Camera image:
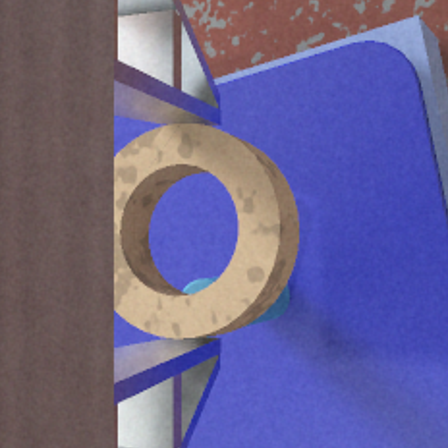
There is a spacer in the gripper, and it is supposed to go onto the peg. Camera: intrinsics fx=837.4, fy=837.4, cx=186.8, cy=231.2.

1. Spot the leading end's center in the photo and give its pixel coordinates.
(203, 234)

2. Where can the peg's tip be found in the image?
(202, 308)

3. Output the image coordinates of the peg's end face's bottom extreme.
(205, 333)

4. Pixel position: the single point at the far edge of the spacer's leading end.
(116, 245)

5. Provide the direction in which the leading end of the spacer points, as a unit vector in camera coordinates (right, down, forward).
[0.43, 0.07, 0.90]

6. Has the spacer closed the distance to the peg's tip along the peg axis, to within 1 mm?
No

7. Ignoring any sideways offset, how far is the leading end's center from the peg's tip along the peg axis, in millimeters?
9.2 mm

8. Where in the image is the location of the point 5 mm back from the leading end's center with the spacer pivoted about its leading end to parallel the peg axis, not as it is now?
(182, 234)

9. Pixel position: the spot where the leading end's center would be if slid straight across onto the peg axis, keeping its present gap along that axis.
(167, 314)

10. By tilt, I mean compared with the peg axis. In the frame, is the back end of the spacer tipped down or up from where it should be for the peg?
up

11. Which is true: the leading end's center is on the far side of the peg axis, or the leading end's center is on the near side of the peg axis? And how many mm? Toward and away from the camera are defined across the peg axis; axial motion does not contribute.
5.4 mm to the near side

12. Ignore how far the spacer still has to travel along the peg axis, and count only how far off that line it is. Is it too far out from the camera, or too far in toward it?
Too far in toward the camera, 5.4 mm.
